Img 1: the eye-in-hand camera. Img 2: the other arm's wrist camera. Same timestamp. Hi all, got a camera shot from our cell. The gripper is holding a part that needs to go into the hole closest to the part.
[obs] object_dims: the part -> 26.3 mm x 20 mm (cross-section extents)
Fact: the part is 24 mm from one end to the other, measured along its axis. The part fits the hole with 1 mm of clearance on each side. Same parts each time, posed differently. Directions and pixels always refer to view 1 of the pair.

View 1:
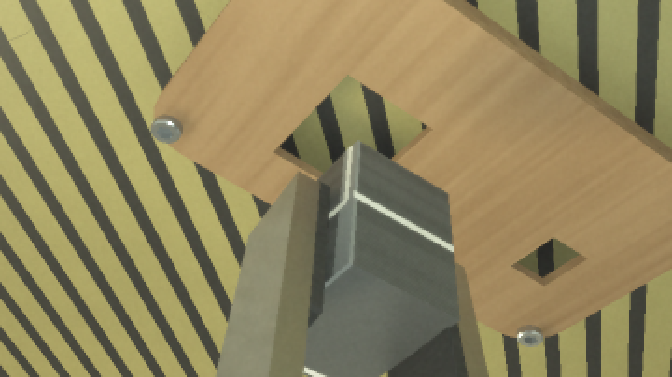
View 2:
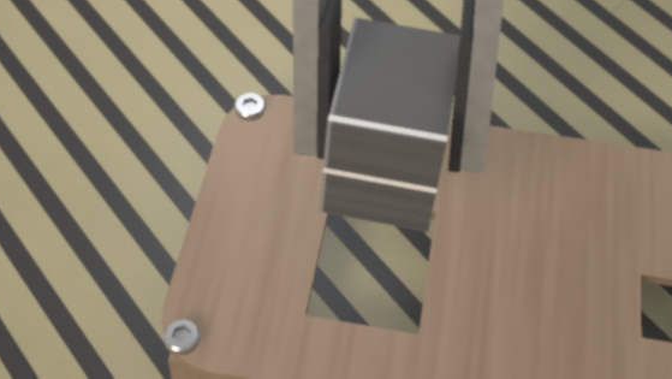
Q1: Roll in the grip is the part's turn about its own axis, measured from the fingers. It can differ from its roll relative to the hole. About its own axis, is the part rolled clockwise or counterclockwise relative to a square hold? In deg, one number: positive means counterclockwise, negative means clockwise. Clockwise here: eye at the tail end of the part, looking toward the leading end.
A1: -3
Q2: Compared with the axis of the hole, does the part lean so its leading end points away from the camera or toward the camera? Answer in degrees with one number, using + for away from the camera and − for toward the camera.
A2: 1
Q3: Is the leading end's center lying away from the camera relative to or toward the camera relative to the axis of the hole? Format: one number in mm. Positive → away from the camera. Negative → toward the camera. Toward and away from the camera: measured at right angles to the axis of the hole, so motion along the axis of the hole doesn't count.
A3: -5.7

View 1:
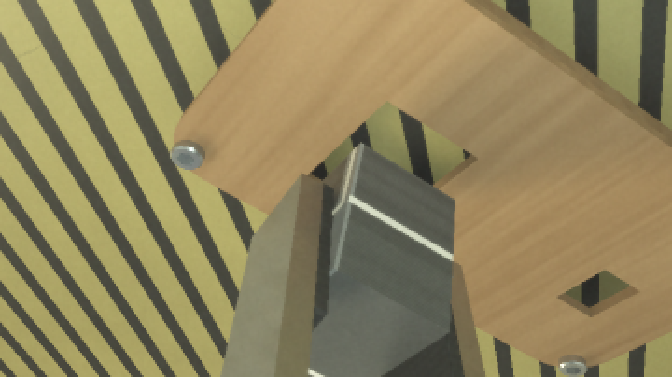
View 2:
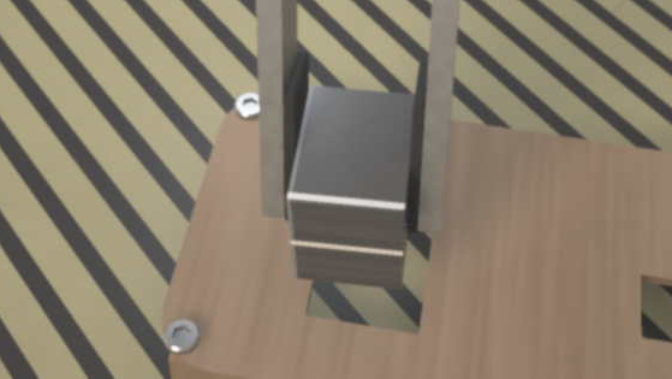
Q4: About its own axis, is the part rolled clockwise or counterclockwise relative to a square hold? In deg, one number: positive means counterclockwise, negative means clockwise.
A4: 0
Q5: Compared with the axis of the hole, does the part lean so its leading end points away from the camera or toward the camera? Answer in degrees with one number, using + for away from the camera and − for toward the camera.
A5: 1
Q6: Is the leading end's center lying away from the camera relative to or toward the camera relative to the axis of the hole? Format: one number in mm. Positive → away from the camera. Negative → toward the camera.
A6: -2.0

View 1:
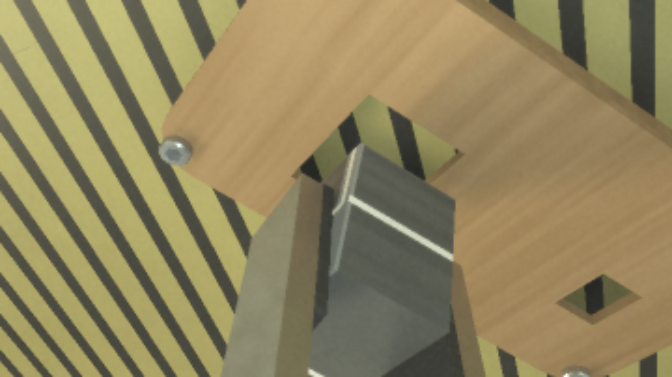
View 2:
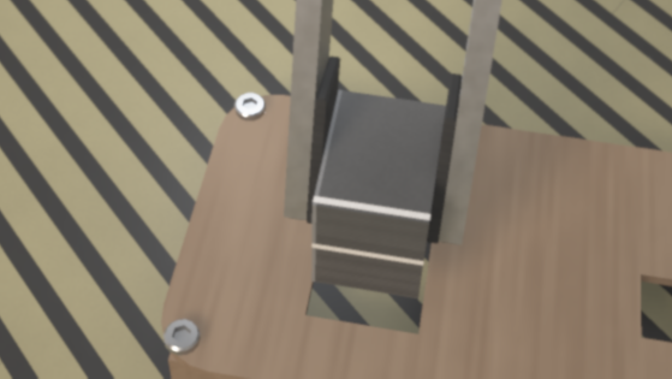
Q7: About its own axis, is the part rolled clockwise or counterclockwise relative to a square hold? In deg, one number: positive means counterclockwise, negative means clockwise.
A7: 0
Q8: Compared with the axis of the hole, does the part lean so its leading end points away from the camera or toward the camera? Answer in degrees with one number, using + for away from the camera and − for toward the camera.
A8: 0
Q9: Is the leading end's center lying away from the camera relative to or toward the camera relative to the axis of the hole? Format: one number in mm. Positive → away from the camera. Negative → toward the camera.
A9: 0.0

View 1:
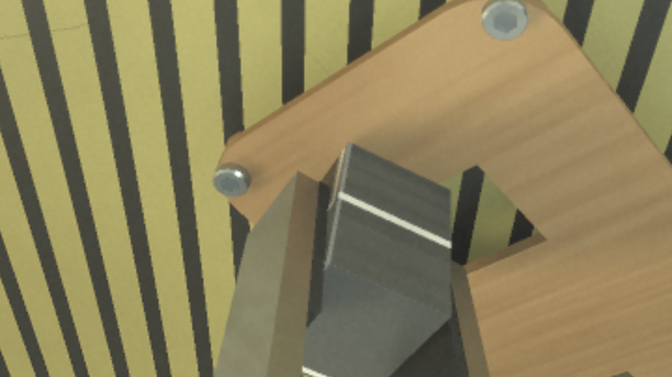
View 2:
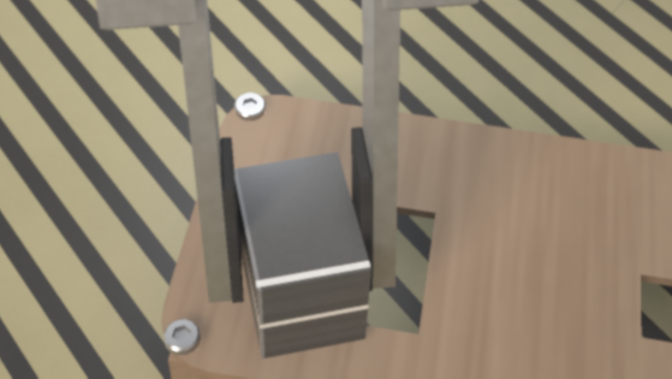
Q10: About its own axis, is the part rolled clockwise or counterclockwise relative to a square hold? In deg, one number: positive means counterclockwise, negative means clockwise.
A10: 7
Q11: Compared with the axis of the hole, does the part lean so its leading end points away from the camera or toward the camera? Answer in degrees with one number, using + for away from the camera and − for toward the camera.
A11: 0
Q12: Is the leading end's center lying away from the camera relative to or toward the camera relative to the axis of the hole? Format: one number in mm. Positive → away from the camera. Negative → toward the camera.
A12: -4.2
